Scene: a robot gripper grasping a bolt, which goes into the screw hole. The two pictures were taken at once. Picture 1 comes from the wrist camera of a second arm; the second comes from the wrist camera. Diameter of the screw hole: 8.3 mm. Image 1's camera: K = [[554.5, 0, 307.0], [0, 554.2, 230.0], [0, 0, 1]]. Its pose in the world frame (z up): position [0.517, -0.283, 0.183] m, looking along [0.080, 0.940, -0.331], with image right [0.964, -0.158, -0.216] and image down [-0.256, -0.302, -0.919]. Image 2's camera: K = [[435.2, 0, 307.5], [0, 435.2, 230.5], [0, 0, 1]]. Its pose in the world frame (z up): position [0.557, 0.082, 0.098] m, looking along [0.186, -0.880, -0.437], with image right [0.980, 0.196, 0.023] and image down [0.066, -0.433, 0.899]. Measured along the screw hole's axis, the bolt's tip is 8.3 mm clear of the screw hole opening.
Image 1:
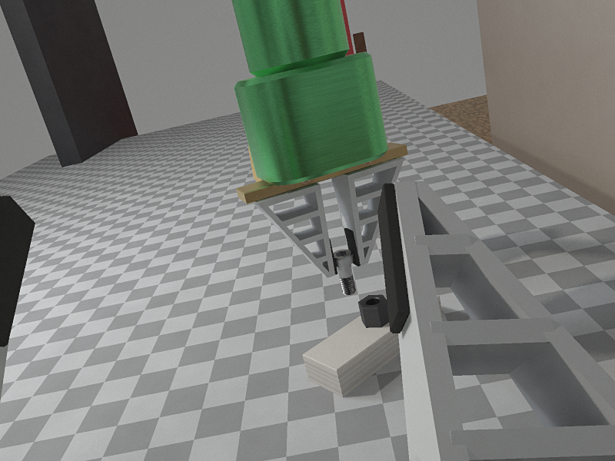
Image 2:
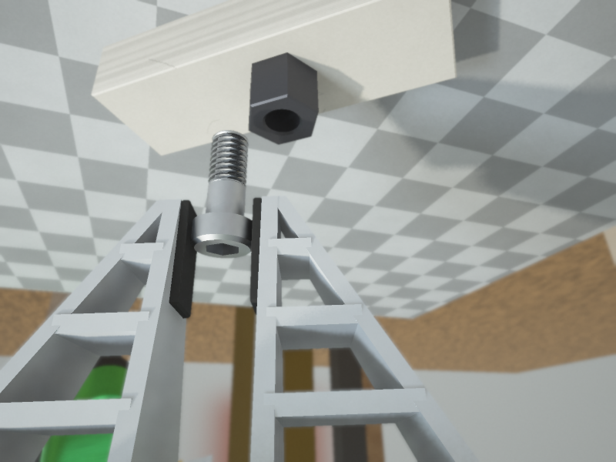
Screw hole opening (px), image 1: [372, 301]
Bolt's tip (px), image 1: [349, 292]
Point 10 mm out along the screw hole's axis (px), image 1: [369, 285]
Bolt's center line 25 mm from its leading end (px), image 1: [341, 254]
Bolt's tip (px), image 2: [230, 139]
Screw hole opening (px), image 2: [282, 122]
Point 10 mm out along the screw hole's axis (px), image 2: [282, 157]
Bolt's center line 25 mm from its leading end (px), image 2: [222, 248]
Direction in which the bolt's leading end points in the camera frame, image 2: [-0.01, -0.93, 0.38]
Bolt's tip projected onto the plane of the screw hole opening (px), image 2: [232, 110]
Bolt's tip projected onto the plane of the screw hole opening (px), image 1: [352, 304]
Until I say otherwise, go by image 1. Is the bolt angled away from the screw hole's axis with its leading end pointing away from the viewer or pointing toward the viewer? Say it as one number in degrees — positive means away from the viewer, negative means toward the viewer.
4
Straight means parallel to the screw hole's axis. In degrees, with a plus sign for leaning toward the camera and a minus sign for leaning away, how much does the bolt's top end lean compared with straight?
+4°
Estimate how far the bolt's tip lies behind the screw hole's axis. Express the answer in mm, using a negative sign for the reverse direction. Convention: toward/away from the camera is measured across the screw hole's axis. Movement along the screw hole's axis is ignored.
0
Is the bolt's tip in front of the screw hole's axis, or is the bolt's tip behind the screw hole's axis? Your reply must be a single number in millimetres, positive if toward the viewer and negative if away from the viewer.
0
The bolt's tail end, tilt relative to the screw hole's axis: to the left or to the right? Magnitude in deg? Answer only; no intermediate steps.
0°
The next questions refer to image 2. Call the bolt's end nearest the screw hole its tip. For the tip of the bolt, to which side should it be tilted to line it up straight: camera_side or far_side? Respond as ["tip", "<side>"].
["tip", "far_side"]
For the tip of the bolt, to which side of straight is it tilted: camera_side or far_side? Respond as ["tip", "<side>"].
["tip", "camera_side"]
